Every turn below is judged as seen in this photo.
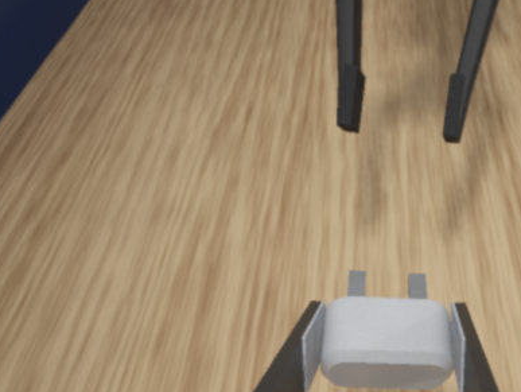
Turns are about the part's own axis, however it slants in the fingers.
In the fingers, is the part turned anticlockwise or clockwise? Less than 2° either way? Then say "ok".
Clockwise

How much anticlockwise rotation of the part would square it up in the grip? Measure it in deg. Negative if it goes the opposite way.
5
